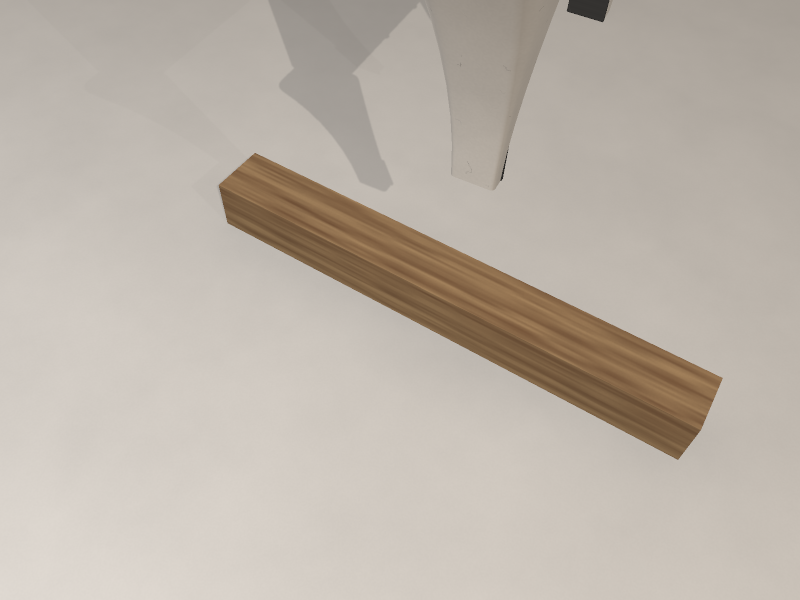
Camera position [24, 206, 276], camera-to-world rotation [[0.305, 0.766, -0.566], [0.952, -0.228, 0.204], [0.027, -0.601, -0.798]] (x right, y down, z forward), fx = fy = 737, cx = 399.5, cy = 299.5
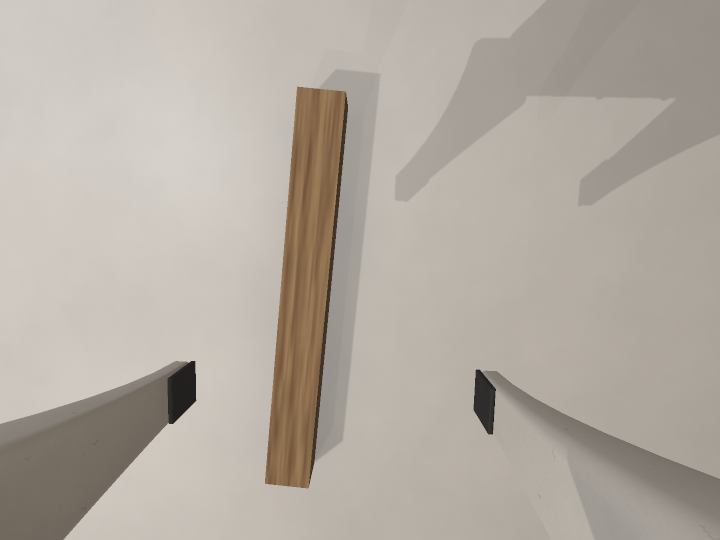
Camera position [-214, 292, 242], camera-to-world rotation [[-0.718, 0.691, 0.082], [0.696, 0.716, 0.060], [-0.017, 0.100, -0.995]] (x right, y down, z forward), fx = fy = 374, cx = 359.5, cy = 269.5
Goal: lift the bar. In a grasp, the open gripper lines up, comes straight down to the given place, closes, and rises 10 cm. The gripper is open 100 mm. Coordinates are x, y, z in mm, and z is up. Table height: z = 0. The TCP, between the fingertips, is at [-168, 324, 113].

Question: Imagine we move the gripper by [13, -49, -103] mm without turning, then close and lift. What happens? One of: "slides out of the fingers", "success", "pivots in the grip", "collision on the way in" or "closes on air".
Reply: success
